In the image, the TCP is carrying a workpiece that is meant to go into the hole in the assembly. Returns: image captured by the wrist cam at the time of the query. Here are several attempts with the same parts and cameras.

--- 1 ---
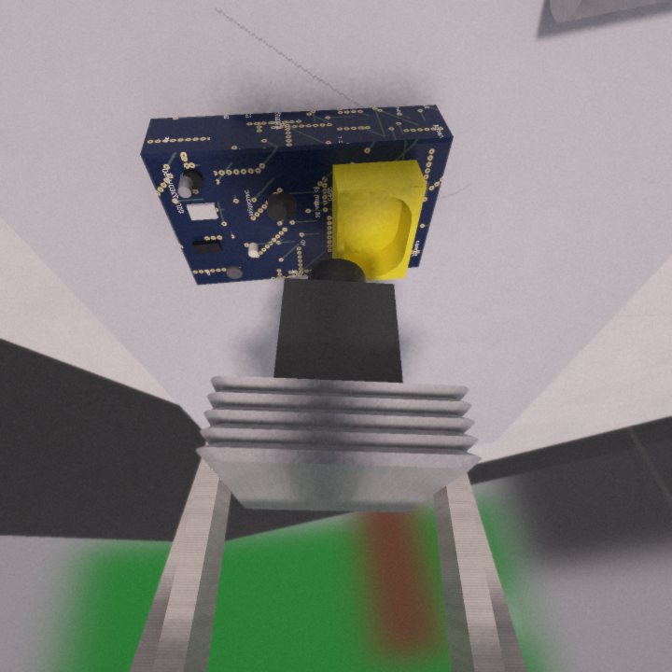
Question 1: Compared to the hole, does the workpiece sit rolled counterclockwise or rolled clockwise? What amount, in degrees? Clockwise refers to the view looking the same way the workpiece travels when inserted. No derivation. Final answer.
clockwise, 3 degrees
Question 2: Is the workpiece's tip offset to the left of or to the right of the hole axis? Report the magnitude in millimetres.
left, 16.0 mm
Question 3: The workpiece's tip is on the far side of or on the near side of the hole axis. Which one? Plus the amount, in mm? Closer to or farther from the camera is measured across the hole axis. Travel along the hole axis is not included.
far side, 5.7 mm
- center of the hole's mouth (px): (376, 241)
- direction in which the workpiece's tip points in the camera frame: [0.01, -0.84, 0.54]
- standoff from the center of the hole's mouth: 11.7 mm

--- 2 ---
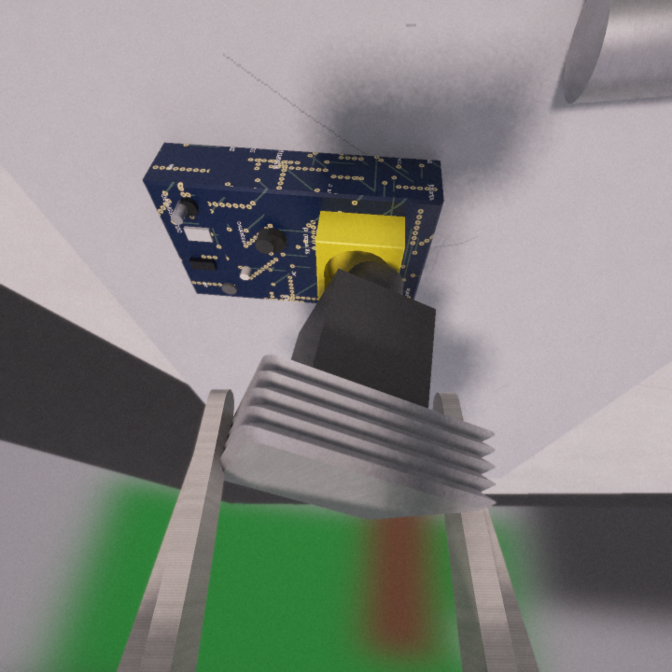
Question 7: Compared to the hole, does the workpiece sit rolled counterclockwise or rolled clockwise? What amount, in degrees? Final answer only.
clockwise, 20 degrees
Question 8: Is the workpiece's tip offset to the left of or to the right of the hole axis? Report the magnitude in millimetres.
right, 3.3 mm
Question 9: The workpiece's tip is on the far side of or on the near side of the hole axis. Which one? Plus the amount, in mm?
near side, 1.4 mm
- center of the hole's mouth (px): (356, 288)
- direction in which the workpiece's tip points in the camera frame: [0.20, -0.83, 0.52]
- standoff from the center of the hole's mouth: 2.2 mm

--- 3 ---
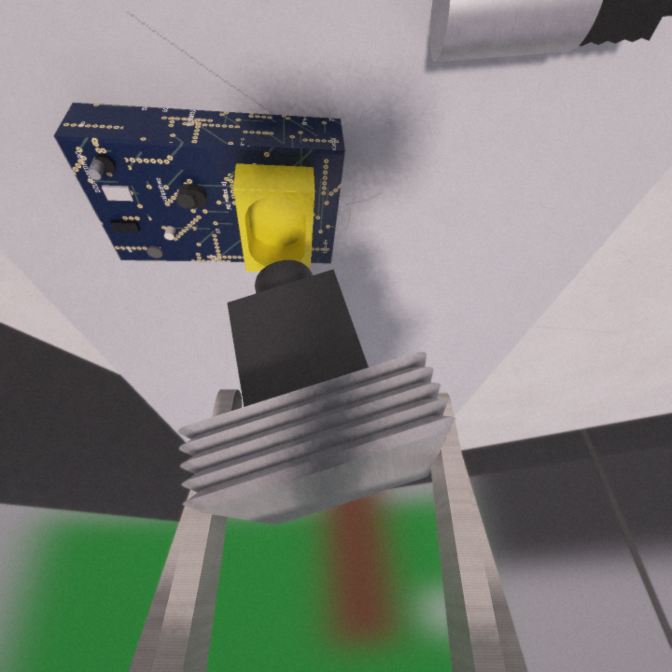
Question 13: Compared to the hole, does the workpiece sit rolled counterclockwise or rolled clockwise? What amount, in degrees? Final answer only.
counterclockwise, 14 degrees
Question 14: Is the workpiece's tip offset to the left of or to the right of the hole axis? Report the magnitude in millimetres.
right, 4.1 mm
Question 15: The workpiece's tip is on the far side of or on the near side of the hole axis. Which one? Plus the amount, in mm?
near side, 2.4 mm
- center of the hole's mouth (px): (276, 236)
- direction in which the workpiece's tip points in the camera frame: [-0.27, -0.83, 0.49]
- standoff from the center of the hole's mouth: 26.9 mm

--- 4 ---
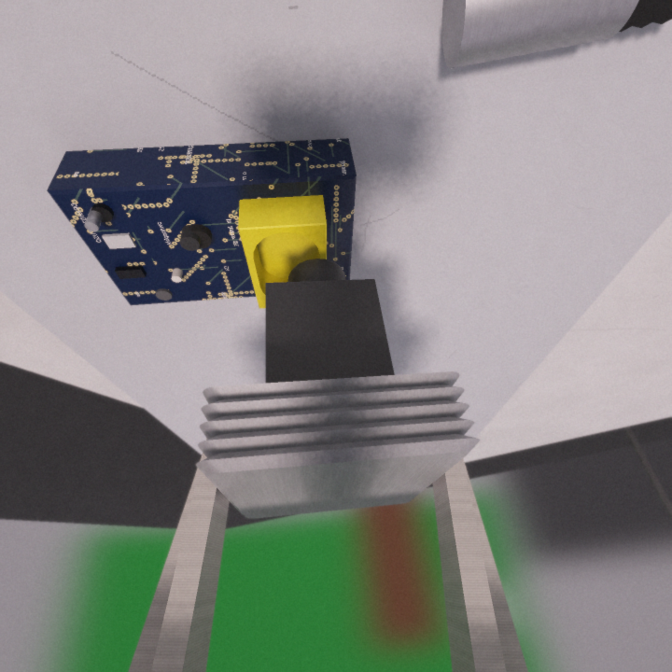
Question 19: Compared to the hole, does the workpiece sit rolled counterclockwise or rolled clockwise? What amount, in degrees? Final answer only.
clockwise, 3 degrees
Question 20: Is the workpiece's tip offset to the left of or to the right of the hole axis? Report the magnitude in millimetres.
right, 8.4 mm
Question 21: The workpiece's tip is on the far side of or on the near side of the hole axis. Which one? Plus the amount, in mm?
far side, 0.2 mm
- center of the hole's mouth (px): (288, 271)
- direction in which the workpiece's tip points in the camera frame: [-0.10, -0.84, 0.54]
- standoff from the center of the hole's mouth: 8.8 mm

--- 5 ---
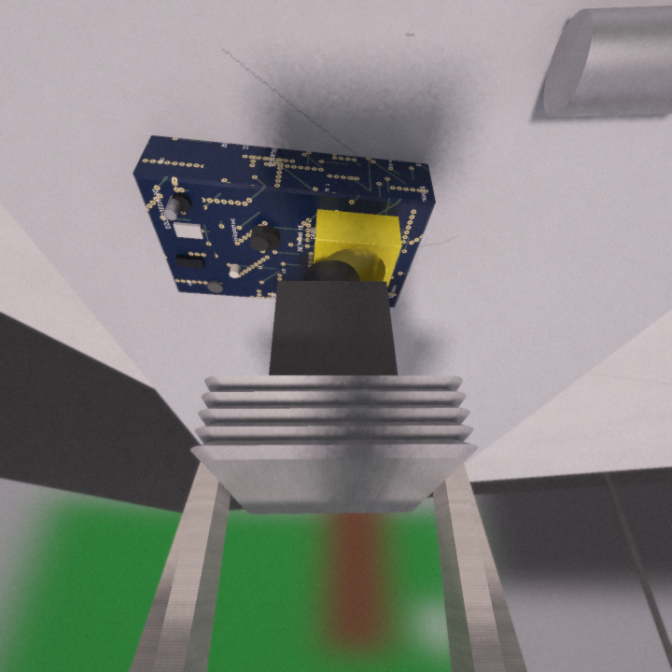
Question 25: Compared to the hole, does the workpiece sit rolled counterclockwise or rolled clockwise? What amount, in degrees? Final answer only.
counterclockwise, 4 degrees
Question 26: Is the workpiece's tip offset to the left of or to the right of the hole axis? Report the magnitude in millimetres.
left, 6.4 mm
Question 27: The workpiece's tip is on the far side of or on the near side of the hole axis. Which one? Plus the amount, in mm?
near side, 2.2 mm
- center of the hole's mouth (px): (350, 285)
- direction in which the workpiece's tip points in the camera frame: [-0.02, -0.83, 0.56]
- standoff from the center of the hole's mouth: 4.9 mm
